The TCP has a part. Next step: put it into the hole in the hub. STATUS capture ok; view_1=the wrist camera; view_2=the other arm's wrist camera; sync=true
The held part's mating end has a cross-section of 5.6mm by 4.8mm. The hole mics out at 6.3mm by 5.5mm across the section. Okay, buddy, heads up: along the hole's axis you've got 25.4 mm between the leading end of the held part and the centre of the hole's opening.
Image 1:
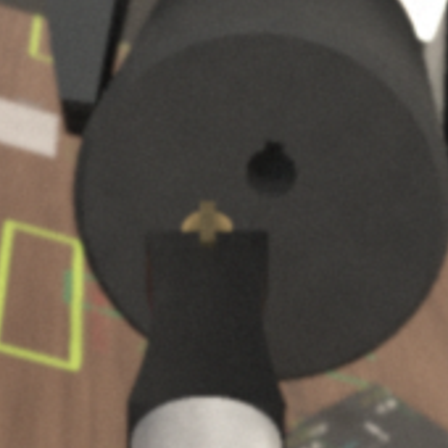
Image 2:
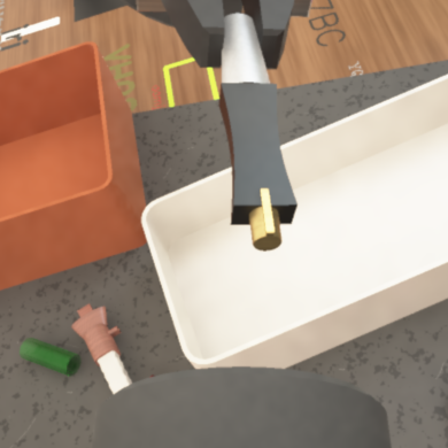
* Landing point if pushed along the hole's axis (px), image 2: (271, 399)
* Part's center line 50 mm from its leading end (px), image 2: (239, 38)

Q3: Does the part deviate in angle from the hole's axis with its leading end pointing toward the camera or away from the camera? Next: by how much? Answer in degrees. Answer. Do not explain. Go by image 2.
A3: Toward, 0.2°
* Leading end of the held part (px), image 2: (267, 243)
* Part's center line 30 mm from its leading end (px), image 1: (206, 412)
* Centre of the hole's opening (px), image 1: (270, 173)
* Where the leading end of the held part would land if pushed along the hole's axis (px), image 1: (229, 143)
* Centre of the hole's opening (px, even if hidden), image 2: (236, 405)

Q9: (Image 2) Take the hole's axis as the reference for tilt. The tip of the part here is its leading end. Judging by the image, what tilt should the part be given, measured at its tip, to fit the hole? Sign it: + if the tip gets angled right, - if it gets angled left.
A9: -5.2°
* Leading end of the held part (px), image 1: (207, 235)
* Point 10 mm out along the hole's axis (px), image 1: (266, 207)

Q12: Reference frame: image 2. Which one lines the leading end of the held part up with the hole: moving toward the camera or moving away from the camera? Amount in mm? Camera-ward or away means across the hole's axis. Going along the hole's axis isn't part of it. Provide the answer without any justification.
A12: Away, 3 mm

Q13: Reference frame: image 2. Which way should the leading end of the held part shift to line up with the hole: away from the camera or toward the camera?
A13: Away
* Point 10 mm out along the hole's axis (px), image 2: (237, 340)

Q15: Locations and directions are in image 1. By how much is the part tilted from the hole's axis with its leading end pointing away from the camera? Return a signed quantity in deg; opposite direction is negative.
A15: 0.0
